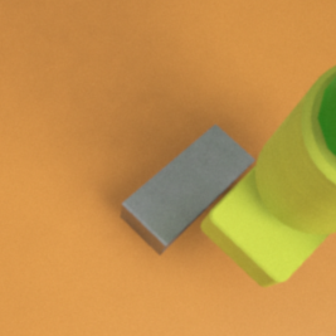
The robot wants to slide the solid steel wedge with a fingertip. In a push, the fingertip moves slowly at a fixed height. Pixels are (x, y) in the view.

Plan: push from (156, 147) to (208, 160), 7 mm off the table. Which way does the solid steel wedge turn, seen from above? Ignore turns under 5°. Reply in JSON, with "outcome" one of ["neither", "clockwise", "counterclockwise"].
{"outcome": "clockwise"}
